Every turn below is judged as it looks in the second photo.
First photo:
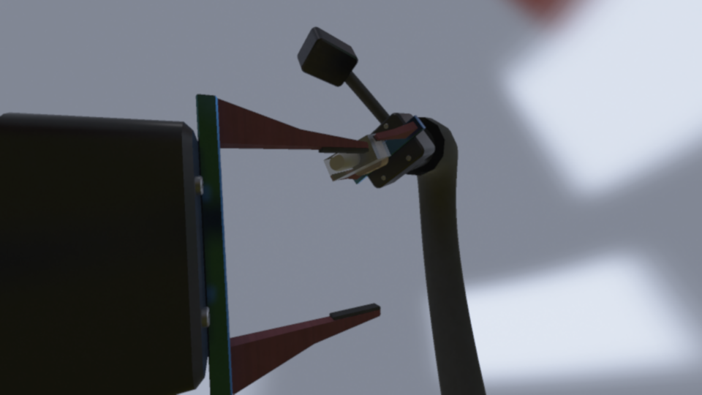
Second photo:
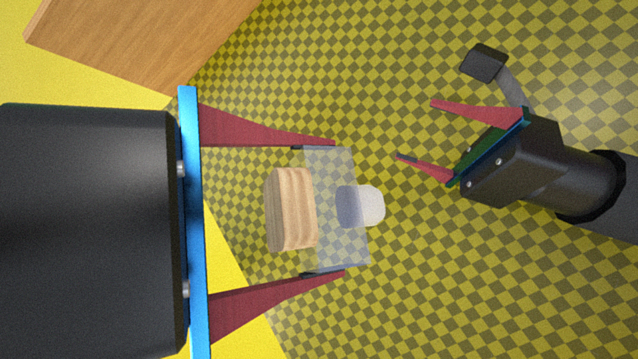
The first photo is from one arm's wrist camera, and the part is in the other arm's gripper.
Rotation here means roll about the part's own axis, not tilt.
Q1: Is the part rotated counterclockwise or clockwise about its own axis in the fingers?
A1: Counterclockwise
